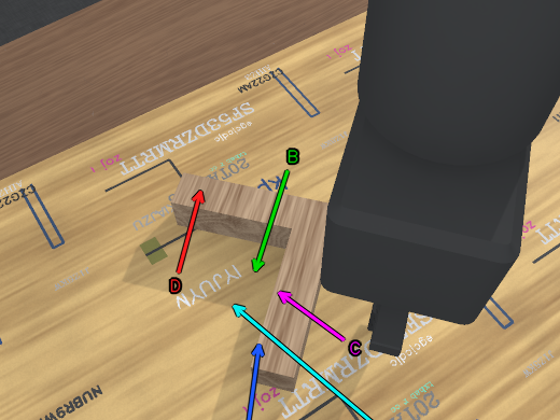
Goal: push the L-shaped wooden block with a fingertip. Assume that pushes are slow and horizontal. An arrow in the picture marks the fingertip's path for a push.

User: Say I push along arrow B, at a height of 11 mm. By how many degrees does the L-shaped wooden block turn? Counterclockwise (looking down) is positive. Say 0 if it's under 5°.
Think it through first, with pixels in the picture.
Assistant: The push goes from (287, 171) to (255, 269).
In the picture, it goes mostly down.
The center of mass is at (272, 256).
The push's line passes left of the center of mass.
Pushing down, left of the center of mass, turns it counterclockwise.
Answer: 9
